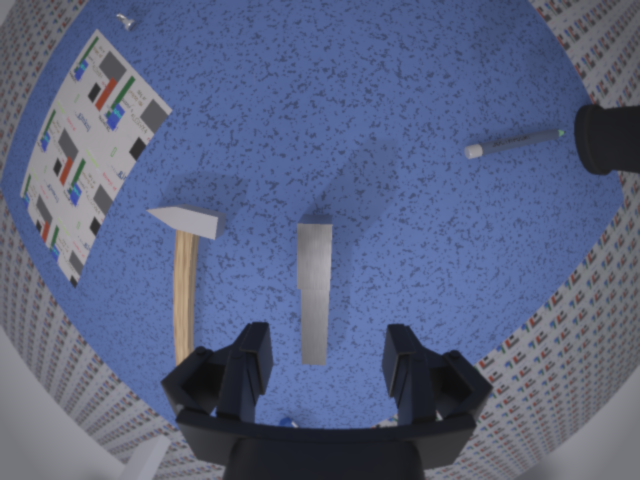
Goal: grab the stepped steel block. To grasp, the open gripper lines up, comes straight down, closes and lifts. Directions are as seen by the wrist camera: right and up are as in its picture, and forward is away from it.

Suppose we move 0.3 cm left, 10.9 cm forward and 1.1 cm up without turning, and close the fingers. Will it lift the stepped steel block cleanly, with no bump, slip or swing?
Yes

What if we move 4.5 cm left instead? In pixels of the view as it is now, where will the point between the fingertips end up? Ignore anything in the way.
[235, 343]

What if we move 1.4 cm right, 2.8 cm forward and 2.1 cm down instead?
[350, 360]
